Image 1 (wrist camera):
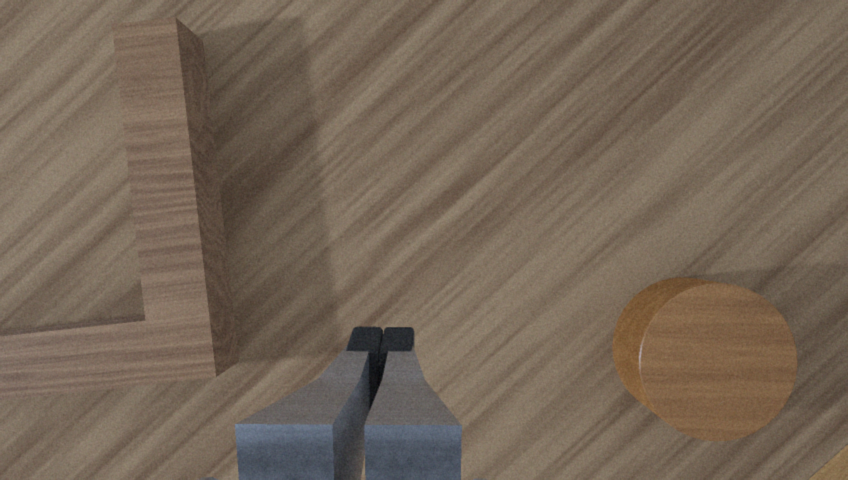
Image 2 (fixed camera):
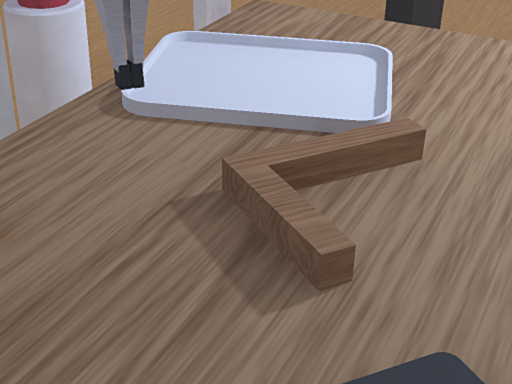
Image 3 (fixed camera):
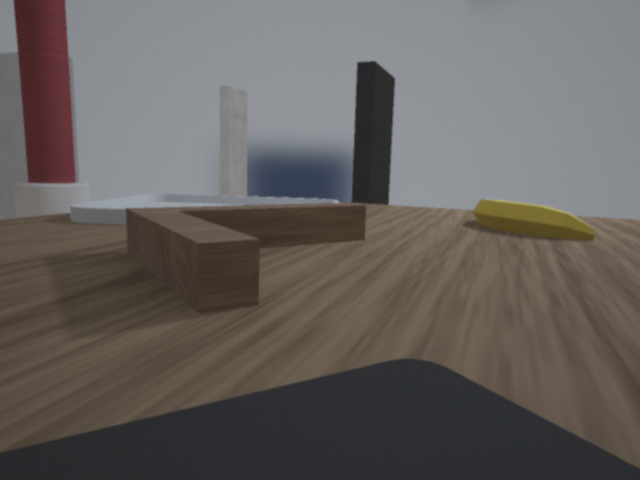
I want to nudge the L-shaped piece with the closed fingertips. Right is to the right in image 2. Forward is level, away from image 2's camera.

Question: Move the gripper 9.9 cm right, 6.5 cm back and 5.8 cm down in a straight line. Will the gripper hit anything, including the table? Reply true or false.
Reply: false
